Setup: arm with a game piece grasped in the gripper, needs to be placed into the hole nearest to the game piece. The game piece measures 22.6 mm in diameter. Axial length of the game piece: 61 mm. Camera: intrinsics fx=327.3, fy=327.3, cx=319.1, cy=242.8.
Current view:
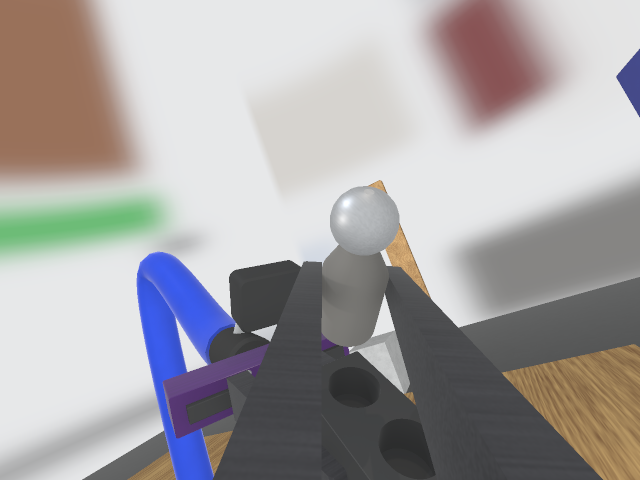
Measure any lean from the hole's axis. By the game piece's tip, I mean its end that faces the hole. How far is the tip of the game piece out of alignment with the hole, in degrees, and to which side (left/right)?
4 degrees, left
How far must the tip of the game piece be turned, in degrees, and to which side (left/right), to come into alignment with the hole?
4 degrees, right
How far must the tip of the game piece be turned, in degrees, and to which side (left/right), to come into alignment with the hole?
4 degrees, right
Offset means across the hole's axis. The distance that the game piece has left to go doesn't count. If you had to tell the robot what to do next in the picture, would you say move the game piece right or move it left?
I'd say move it right.
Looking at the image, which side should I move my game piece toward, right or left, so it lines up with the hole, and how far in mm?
Right, 5.6 mm
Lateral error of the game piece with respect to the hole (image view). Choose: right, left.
Left
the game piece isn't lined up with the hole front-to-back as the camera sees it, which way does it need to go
back, away from the camera
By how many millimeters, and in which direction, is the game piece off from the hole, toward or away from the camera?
3.0 mm toward the camera
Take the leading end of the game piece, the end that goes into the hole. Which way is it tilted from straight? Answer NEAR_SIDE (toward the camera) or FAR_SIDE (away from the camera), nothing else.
FAR_SIDE
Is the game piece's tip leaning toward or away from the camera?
It's leaning away from the camera.
